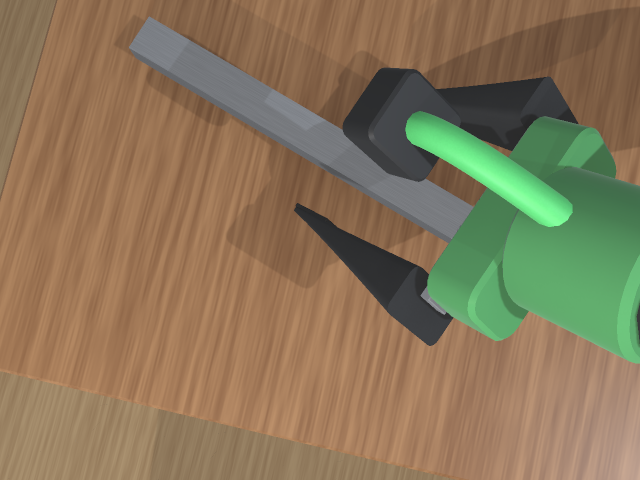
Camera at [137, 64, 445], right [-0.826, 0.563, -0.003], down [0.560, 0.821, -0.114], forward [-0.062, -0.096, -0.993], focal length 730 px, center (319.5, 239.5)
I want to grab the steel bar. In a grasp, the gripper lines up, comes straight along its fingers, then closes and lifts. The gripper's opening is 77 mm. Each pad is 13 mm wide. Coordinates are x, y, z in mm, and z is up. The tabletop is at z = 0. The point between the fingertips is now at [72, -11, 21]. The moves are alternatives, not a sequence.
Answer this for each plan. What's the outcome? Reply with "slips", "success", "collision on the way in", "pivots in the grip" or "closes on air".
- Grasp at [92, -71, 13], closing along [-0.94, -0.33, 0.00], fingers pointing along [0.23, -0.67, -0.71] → pivots in the grip
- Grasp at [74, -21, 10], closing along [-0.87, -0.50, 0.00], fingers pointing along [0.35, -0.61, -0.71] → success
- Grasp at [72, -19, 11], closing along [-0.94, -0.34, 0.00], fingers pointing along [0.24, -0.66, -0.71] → success
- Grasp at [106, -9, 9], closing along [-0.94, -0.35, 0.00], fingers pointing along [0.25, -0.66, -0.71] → collision on the way in
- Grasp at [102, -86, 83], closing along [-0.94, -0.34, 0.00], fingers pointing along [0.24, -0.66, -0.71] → closes on air
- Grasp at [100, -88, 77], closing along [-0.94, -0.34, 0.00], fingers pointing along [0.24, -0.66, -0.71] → closes on air
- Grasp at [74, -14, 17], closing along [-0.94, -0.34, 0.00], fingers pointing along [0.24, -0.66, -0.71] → success
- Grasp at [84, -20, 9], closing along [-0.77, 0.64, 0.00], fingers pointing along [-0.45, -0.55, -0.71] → collision on the way in
